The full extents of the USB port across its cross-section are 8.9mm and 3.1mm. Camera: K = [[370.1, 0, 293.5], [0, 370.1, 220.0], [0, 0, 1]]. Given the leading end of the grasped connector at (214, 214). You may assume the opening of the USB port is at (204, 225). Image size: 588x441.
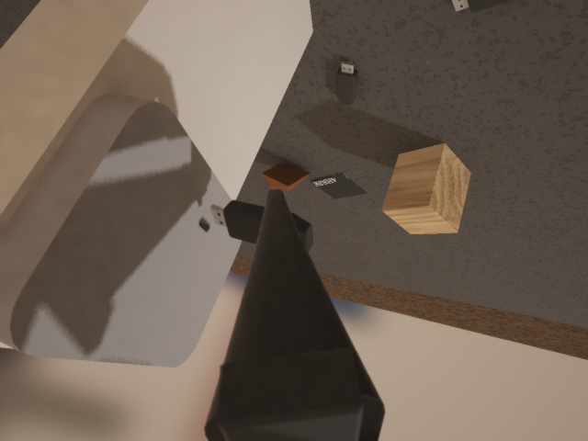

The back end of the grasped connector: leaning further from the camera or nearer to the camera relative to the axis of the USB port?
nearer

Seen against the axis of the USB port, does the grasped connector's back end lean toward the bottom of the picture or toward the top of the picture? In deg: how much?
2 deg up

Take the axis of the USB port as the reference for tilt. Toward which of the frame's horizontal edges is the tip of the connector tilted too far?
Toward the bottom edge

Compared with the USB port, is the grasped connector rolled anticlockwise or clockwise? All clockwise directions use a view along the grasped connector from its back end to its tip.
clockwise

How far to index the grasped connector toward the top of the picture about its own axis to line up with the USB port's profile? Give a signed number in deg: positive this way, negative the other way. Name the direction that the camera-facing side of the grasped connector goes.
-26

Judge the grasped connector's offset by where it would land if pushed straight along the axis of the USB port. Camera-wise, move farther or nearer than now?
Farther
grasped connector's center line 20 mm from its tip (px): (264, 227)
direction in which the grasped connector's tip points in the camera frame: [-0.90, -0.21, 0.39]
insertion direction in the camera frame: [-0.93, -0.26, 0.26]
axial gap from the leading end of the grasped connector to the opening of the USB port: 7 mm
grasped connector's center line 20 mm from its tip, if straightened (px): (267, 230)
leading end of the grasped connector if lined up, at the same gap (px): (220, 229)
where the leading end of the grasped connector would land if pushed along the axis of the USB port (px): (197, 209)
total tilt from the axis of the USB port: 8 deg
